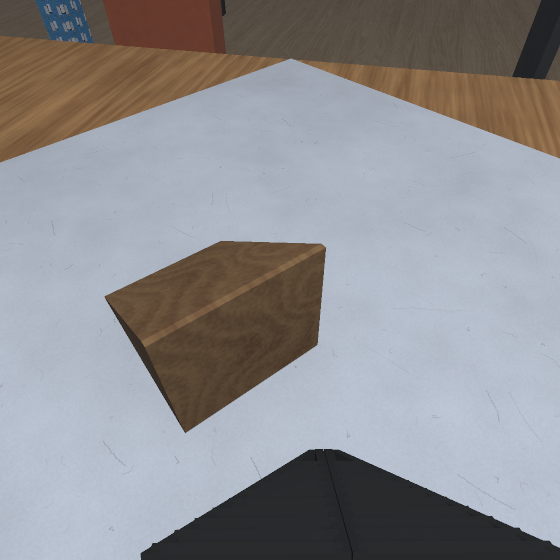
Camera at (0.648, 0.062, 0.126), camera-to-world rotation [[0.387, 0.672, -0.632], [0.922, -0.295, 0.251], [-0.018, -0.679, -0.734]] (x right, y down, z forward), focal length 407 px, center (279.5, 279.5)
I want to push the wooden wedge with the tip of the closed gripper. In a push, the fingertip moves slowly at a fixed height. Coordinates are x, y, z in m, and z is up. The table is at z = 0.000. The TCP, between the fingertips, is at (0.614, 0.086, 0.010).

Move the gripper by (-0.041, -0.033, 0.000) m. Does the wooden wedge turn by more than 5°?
Yes.
